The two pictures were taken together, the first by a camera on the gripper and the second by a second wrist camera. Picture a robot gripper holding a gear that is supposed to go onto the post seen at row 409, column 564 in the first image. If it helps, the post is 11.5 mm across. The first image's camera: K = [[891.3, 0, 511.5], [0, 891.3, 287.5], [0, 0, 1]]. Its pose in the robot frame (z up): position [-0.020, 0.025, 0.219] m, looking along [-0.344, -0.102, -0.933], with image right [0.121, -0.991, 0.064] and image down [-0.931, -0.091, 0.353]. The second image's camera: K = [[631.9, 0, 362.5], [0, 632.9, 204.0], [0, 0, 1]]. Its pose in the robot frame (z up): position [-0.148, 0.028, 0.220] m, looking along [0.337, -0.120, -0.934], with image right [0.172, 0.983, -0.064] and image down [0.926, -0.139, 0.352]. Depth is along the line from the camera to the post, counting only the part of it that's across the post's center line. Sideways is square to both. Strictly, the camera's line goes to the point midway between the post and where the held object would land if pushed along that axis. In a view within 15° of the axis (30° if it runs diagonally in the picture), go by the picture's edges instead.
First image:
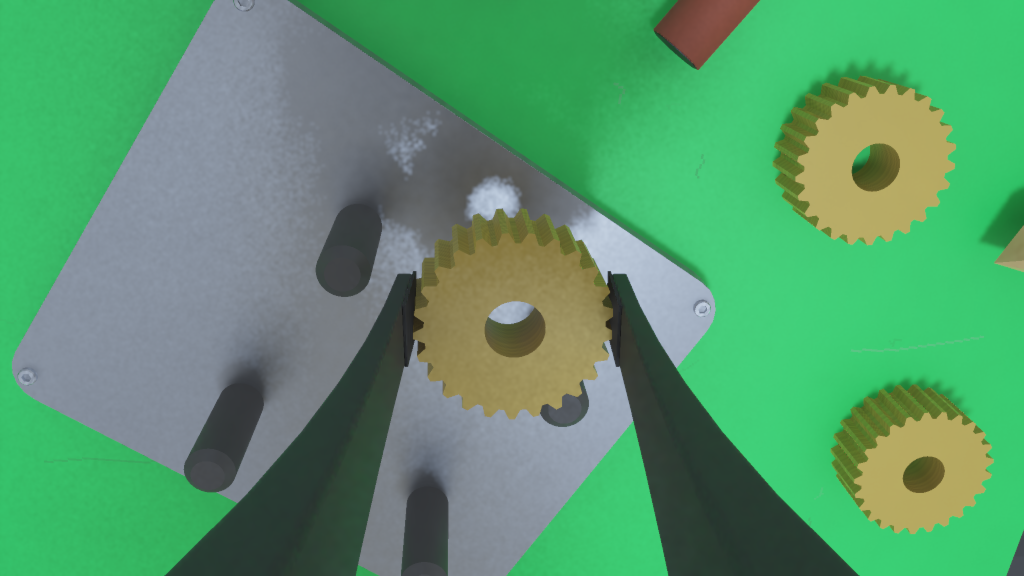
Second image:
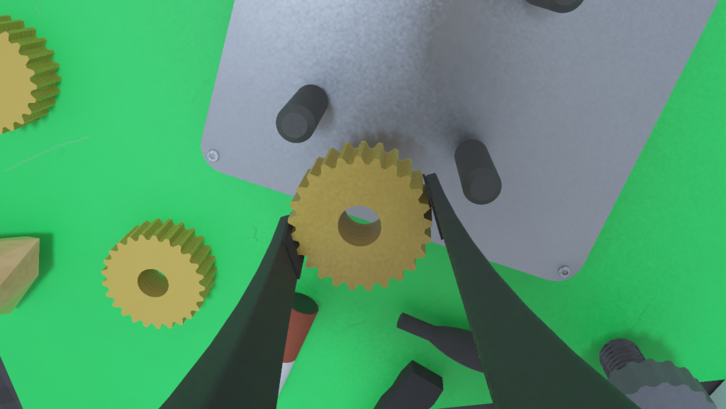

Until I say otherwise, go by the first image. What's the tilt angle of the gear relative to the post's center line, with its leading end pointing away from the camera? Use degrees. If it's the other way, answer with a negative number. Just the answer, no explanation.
-1
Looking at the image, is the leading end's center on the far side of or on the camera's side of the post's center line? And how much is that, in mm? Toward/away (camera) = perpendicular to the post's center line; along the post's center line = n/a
29.7 mm to the camera's side
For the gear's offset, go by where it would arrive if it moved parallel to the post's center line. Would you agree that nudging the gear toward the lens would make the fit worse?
Yes
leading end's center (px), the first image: (508, 298)
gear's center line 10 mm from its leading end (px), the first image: (512, 316)
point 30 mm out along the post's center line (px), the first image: (583, 484)
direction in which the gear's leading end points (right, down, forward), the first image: [-0.08, -0.36, 0.93]
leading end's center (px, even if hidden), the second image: (364, 205)
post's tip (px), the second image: (294, 125)
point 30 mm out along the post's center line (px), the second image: (273, 154)
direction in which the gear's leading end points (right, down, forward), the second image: [0.08, -0.35, 0.93]
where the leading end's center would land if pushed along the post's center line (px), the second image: (364, 202)
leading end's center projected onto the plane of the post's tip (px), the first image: (507, 293)
